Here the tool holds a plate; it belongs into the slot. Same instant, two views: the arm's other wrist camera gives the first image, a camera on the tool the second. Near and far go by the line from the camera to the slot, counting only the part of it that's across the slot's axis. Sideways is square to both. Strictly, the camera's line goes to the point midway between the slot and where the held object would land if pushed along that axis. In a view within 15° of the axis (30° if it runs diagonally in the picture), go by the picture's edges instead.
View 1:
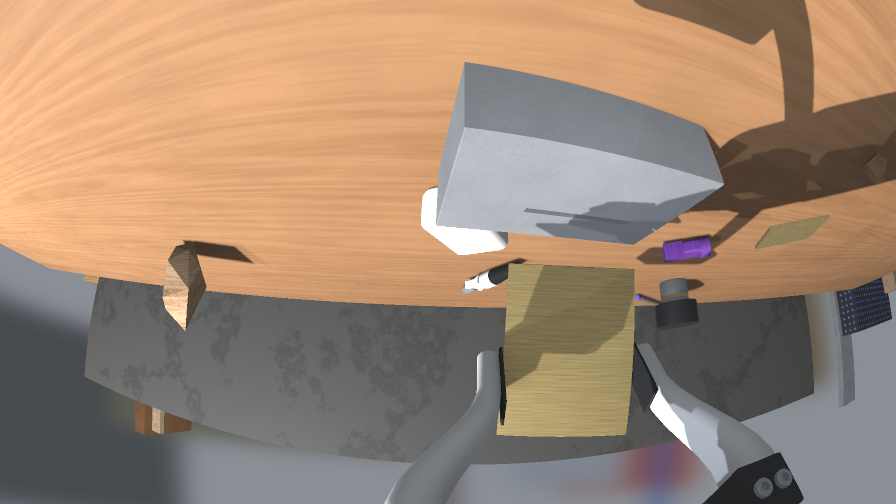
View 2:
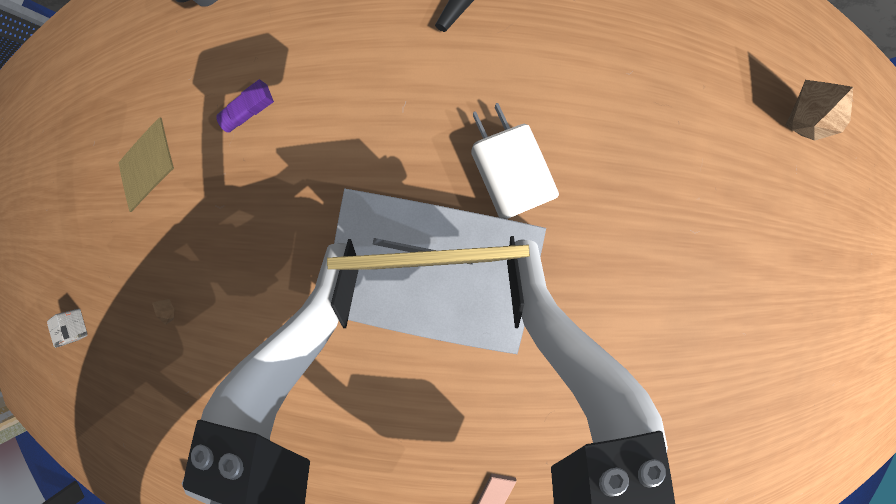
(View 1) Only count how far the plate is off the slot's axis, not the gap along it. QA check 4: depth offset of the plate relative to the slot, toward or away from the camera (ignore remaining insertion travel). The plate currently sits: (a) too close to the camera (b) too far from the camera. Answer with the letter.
a
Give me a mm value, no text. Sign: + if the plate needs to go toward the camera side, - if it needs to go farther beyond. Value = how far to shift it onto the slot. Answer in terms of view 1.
-5.0
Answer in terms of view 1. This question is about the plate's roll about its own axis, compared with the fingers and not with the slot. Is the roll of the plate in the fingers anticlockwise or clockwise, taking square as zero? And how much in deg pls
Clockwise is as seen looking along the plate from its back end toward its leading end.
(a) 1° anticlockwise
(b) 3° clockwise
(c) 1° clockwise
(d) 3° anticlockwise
d
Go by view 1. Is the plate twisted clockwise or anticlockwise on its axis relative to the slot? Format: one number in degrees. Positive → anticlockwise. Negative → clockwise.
15
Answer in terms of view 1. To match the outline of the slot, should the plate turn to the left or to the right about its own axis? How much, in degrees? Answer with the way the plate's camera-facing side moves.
right, 15°
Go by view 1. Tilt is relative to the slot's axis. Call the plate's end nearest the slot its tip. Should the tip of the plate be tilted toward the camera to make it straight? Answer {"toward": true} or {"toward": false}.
{"toward": false}
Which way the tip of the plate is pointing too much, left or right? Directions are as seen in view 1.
It points too much to the right.
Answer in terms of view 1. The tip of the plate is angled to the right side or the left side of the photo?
It is angled to the right side.
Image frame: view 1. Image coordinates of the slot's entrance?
(580, 216)
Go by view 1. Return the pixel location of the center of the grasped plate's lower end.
(573, 266)
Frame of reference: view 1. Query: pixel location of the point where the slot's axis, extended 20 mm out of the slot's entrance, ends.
(586, 264)
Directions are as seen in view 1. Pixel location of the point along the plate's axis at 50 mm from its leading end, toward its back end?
(566, 405)
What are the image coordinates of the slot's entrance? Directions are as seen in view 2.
(422, 251)
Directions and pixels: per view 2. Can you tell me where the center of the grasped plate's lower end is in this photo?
(432, 262)
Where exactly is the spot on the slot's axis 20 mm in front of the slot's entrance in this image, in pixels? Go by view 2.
(417, 254)
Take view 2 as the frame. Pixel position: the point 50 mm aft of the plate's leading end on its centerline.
(428, 258)
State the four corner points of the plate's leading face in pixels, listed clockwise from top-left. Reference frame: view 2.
(373, 262), (490, 254), (491, 261), (374, 269)
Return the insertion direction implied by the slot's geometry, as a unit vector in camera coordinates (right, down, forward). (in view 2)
[0.02, -0.06, 1.00]
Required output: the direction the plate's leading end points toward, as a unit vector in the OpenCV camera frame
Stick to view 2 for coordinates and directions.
[-0.04, 0.06, 1.00]
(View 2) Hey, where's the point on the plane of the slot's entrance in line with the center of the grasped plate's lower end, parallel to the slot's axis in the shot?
(436, 257)
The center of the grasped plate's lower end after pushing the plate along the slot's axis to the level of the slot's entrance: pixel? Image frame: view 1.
(567, 212)
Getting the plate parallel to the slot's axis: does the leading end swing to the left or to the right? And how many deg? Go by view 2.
right, 4°
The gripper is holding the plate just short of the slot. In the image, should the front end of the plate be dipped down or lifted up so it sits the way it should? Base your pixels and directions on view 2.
up
